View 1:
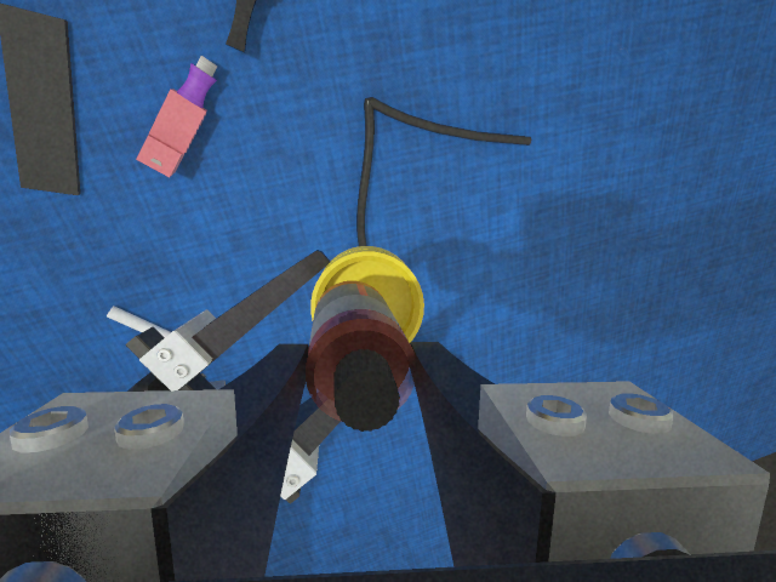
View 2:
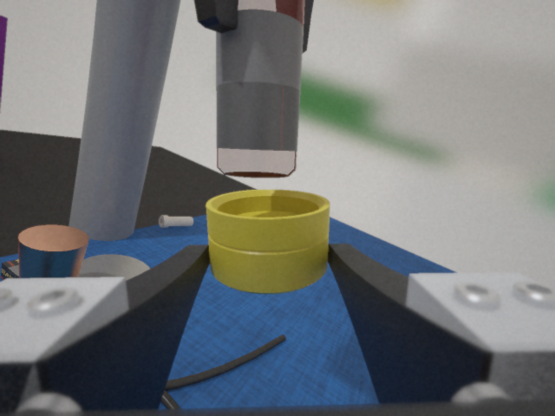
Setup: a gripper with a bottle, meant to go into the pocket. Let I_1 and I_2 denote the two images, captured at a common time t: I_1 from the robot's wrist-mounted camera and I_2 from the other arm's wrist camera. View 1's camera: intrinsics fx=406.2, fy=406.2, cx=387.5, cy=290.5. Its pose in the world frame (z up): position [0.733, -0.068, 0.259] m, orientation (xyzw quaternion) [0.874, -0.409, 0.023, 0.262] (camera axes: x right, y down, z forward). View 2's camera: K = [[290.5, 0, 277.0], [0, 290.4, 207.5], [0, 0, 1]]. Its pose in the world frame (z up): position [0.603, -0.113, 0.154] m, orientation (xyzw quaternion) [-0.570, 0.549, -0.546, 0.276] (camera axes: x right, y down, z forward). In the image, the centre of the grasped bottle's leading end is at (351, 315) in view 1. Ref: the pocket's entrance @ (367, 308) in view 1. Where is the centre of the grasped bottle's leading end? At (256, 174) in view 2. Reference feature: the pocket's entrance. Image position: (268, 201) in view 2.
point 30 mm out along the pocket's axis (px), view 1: (370, 332)
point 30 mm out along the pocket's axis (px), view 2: (267, 109)
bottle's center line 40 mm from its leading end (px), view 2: (259, 37)
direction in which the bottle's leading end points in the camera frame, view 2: [-0.04, 0.98, 0.21]
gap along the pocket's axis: 9.9 mm
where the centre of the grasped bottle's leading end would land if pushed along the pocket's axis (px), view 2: (257, 204)
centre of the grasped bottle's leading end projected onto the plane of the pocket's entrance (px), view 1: (351, 308)

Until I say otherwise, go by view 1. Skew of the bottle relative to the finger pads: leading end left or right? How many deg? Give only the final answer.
left, 4°

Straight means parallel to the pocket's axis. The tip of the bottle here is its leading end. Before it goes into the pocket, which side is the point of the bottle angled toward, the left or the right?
It's angled toward the left.

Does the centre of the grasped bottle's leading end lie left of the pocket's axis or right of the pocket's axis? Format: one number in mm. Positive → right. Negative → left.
-5.9
